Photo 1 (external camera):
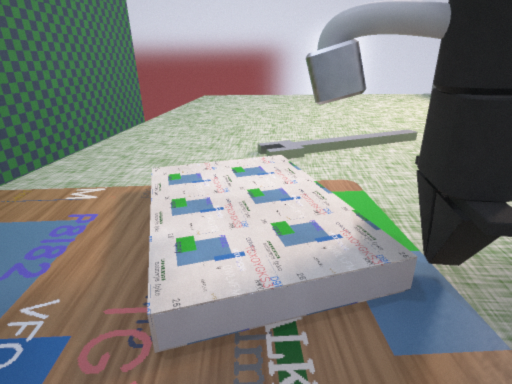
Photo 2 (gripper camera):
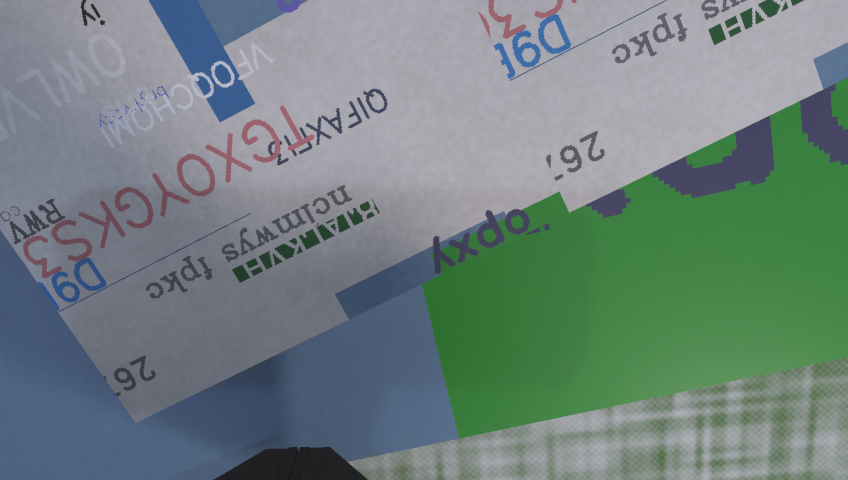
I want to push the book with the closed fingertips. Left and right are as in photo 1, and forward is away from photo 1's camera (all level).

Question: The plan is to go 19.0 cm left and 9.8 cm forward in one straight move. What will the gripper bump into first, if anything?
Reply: The book
